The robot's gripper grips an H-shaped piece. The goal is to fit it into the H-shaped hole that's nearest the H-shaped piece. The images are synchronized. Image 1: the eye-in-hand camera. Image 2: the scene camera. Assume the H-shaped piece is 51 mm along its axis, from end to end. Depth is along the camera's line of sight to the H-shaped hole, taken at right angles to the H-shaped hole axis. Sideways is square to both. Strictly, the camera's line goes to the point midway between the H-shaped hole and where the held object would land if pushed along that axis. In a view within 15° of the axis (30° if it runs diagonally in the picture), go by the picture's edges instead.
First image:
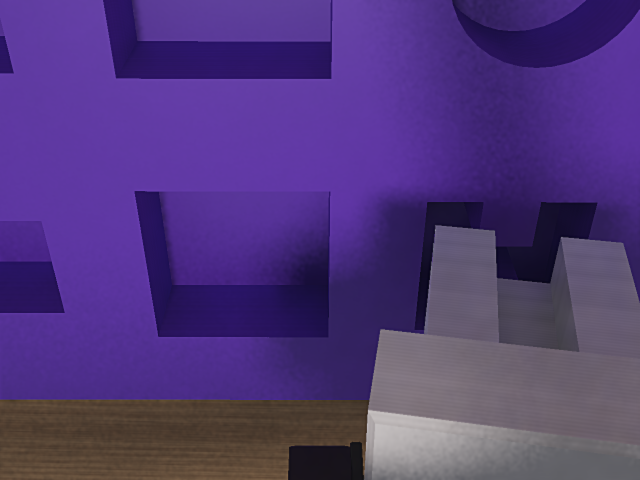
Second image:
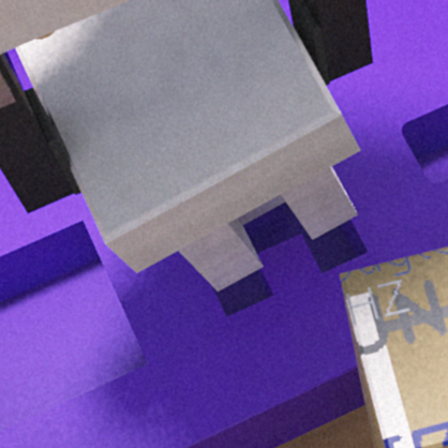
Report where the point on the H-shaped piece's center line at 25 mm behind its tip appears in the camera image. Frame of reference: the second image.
(218, 139)

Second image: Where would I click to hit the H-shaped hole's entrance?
(266, 222)

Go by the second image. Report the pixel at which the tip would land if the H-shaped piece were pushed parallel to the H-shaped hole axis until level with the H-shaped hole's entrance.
(264, 216)

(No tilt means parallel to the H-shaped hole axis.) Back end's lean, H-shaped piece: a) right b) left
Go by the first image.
b

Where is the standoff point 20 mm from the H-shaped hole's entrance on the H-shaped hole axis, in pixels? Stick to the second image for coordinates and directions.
(253, 175)

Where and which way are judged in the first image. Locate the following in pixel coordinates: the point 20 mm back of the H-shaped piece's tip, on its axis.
(518, 378)

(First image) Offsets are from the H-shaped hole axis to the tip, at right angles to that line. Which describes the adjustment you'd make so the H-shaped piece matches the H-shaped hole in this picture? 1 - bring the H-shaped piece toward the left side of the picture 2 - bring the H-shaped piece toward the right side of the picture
1

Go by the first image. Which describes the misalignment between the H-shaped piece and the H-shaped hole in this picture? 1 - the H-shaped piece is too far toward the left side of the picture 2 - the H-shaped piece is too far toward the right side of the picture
2

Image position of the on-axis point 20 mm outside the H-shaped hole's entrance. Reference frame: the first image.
(523, 339)

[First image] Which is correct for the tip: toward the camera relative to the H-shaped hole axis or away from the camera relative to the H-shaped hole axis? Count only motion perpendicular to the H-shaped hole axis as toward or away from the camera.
Toward

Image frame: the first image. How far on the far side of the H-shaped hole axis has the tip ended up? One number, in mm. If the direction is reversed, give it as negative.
-1.3

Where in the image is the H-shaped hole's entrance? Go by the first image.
(500, 270)

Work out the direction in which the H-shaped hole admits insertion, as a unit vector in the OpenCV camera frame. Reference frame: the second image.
[0.02, 0.40, 0.91]

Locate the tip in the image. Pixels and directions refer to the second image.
(257, 192)

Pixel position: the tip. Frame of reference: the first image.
(513, 299)

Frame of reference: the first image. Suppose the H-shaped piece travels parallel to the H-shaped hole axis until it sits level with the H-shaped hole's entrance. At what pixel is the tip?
(501, 264)
